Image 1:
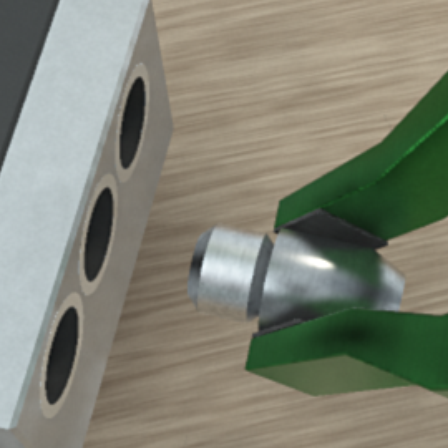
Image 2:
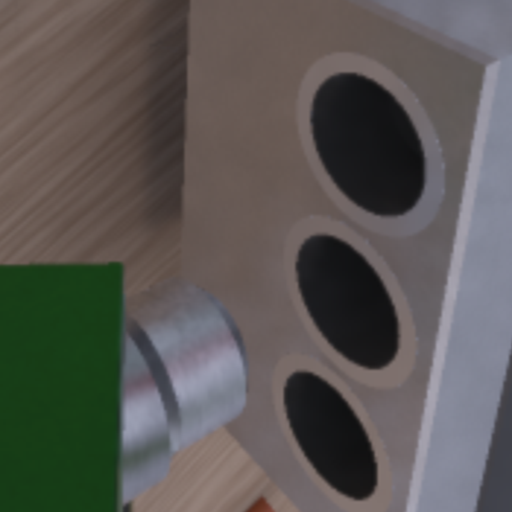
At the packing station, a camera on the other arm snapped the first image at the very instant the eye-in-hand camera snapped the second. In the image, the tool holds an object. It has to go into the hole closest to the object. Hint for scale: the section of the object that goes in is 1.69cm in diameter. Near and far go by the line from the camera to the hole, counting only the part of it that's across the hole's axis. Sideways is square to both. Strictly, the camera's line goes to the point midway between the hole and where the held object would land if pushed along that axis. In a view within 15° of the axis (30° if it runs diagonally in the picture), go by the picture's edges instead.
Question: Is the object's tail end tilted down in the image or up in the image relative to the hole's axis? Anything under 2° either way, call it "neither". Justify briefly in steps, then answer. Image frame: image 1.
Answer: Leading end at (196, 265)
30 mm back along its center line: (356, 300)
If it were straight, that would be at (357, 297)
The difference has a component of 3.0 px down in the image
At about 5.52 px/mm, that's 3.0 / 5.52 = 0.5 mm
Its tail end leans asin(0.5 / 30) = 1° that way, so its leading end points up in the image
Final answer: neither
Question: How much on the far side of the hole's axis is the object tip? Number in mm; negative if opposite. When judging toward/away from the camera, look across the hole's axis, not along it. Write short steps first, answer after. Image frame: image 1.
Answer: Image 1: leading end at (196, 265), hole at (99, 234)
Image 2: leading end at (215, 338), hole at (345, 300)
Let g be the gap along the axis, d the offset away from image 1's camera, and s the offset downward in image 1
s ≈ 2.0 mm
In image 1 it looks 18.1 mm out along the axis: 0.97 g + 0.25 d = 18.1
In image 2 it looks -3.6 mm across the axis (down is positive): -0.54 d - 0.84 s = -3.6
Solving: g = 17.7 mm, d = 3.6 mm
Final answer: 3.6
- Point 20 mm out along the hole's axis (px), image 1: (207, 256)
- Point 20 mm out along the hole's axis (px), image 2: (222, 372)
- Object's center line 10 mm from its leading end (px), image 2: (146, 375)
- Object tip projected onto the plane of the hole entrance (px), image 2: (321, 279)
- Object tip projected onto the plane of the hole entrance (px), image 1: (101, 246)
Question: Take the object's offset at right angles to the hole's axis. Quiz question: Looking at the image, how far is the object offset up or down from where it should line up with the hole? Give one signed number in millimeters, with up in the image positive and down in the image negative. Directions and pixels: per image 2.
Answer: +3.6 mm
